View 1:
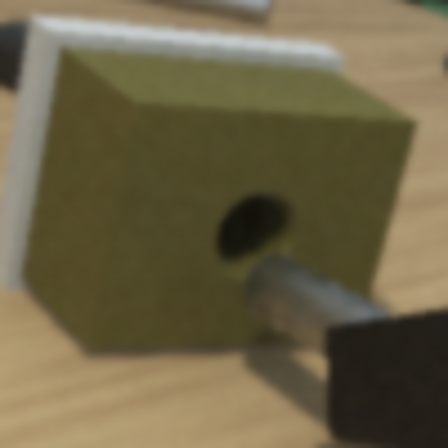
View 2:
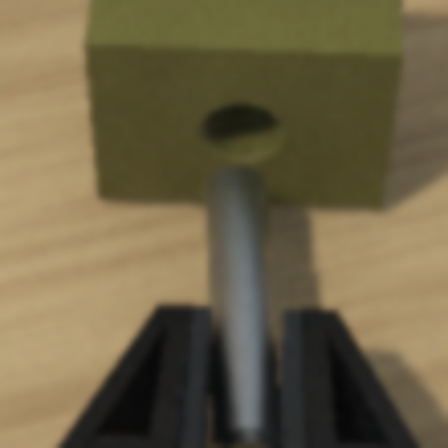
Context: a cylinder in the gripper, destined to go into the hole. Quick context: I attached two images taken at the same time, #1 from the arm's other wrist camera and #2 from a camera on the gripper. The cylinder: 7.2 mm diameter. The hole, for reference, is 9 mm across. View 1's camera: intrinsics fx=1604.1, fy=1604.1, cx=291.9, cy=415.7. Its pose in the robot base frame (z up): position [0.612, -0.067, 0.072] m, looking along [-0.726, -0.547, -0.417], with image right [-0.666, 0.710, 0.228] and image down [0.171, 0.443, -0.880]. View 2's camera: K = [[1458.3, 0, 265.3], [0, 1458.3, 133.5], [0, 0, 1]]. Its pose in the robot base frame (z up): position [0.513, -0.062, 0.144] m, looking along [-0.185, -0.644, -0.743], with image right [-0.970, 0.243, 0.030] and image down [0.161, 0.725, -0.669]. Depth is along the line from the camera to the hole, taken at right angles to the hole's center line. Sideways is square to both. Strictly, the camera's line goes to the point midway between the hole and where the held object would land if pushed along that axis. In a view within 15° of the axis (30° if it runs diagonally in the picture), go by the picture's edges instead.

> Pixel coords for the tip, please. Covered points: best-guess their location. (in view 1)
(265, 282)

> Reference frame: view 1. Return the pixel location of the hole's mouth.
(256, 236)

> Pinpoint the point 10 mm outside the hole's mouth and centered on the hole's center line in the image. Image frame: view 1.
(303, 273)

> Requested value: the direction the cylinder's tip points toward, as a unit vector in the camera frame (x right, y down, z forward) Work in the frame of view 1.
[-0.58, -0.39, 0.71]

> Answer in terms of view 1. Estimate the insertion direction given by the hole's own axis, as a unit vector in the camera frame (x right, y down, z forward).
[-0.51, -0.47, 0.72]

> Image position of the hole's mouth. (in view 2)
(241, 134)

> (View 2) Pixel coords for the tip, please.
(235, 181)

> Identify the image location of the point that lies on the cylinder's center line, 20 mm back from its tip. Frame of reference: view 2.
(241, 312)

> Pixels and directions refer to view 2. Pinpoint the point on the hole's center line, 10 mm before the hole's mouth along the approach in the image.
(238, 199)

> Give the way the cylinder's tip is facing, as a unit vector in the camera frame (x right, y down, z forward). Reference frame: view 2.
[-0.05, -0.69, 0.73]

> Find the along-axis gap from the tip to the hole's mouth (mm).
4

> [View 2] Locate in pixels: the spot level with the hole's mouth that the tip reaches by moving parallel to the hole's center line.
(236, 152)

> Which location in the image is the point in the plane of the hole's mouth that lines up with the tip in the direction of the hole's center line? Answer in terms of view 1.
(245, 265)

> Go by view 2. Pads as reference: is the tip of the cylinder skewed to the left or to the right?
Left

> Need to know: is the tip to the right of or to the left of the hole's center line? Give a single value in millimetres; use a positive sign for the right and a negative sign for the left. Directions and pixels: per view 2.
0

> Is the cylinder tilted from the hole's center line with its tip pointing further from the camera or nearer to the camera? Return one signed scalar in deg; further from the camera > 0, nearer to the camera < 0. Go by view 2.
5

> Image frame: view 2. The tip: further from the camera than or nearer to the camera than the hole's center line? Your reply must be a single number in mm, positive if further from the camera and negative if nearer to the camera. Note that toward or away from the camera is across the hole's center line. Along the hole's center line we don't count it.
3

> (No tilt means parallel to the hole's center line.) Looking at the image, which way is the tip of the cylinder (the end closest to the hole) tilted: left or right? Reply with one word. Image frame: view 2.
left
